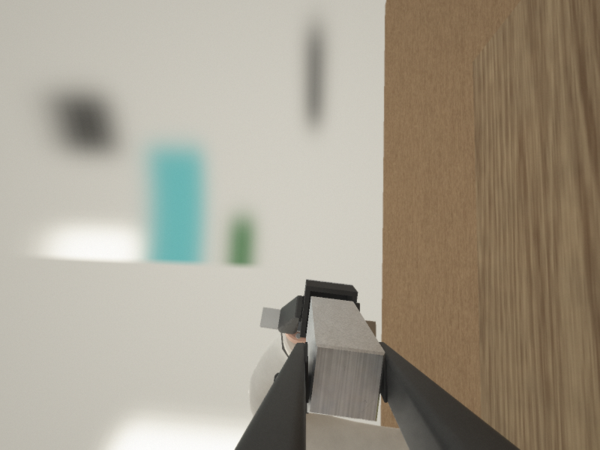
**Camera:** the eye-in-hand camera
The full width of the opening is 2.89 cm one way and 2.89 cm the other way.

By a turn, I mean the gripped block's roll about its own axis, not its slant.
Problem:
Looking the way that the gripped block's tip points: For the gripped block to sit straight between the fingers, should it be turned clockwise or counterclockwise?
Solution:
counterclockwise

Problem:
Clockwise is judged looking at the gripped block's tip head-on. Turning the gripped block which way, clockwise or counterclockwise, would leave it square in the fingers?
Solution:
clockwise

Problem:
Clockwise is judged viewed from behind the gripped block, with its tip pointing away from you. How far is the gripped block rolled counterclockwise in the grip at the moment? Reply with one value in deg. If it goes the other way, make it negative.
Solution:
-8
